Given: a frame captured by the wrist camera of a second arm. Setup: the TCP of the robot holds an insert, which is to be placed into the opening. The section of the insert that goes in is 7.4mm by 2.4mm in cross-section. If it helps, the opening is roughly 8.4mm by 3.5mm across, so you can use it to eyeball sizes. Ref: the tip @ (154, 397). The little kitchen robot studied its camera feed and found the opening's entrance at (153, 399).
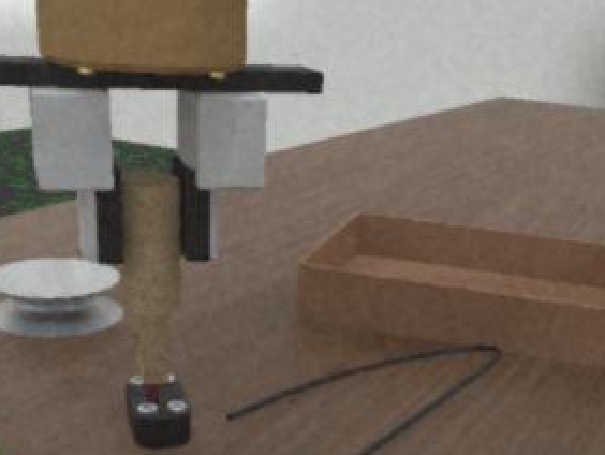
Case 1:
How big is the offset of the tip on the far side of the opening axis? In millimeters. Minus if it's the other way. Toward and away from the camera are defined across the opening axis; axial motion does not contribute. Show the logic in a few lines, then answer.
Tip at (154, 397), opening at (153, 399)
Gap along the axis ≈ 0.3 mm
Pushed straight in, it lands at (154, 398)
Its miss has a component of 0.7 px farther from the camera
Scale that way ≈ 1.32 px/mm
Offset = 0.7 / 1.32 = 0.5 mm
Answer: 0.5
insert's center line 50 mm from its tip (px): (150, 249)
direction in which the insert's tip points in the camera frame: [-0.07, 0.88, 0.46]
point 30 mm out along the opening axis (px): (150, 311)
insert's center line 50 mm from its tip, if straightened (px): (150, 247)
